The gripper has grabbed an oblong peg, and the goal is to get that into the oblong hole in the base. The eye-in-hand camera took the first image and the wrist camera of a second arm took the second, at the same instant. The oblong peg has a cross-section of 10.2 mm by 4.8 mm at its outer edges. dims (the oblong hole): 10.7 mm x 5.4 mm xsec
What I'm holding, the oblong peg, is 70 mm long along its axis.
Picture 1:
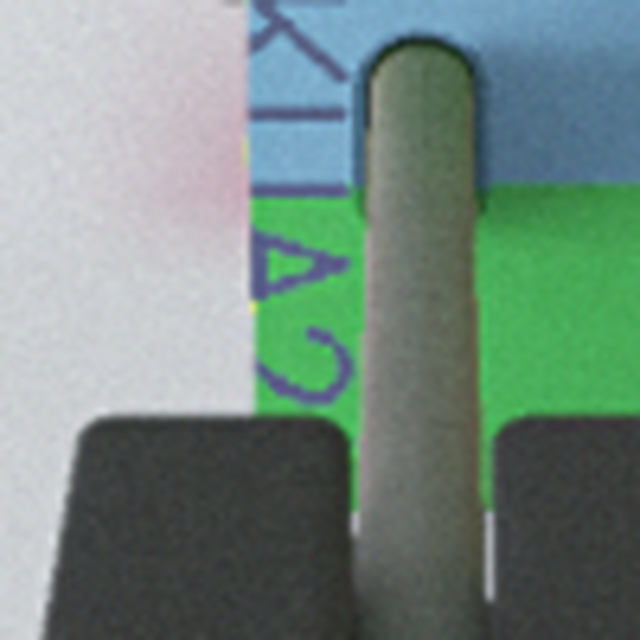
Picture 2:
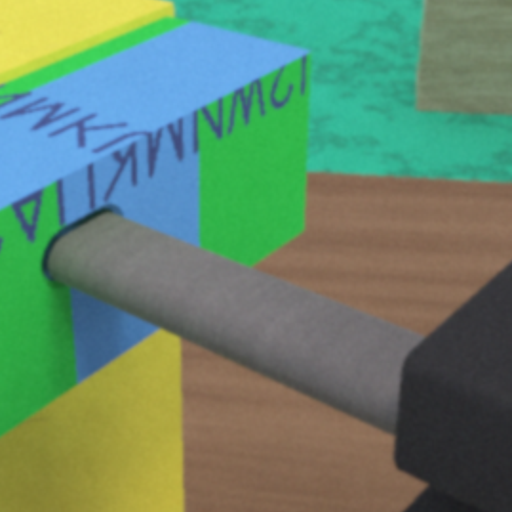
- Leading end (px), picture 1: (421, 142)
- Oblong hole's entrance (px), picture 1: (421, 140)
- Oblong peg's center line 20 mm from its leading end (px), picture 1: (421, 357)
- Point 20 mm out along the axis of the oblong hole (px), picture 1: (421, 355)
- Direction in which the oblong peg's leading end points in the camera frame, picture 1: [0.00, -0.34, 0.94]
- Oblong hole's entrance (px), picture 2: (84, 245)
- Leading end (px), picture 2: (85, 246)
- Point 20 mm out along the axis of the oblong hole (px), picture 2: (248, 316)
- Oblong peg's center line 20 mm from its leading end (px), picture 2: (250, 316)
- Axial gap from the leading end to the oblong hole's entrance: 0.1 mm
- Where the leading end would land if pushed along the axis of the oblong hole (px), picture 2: (84, 245)
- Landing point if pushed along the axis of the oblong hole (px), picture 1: (421, 140)

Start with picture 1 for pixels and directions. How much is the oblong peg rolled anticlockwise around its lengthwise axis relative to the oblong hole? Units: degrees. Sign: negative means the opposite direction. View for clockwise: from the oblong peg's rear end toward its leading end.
0

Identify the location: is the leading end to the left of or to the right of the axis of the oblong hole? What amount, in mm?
0.0 mm
